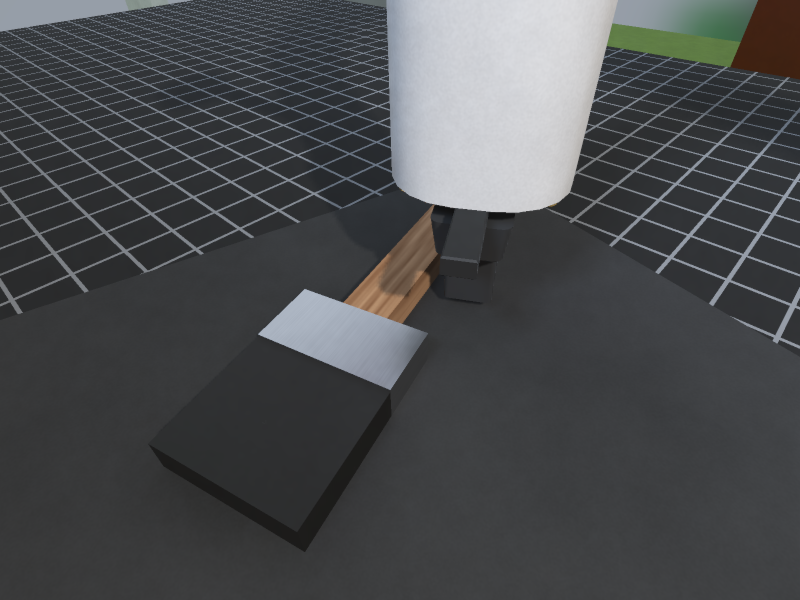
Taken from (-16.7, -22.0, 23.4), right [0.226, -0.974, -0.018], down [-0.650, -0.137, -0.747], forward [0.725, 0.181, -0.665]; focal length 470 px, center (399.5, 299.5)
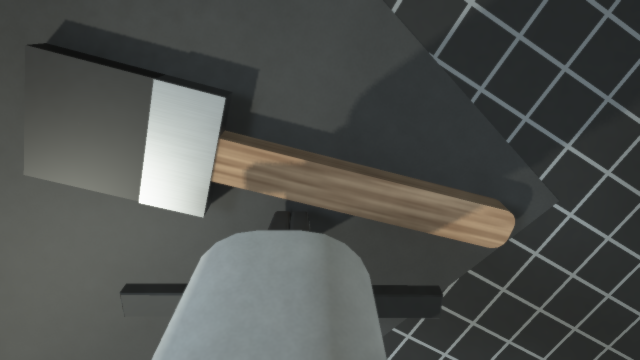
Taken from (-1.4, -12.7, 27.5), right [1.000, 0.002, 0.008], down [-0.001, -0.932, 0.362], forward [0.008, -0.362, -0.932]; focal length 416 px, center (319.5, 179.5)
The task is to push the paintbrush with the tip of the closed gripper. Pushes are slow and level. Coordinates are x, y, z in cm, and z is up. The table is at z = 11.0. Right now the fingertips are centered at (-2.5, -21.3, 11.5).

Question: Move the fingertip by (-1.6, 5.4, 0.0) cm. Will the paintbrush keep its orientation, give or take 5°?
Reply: No.
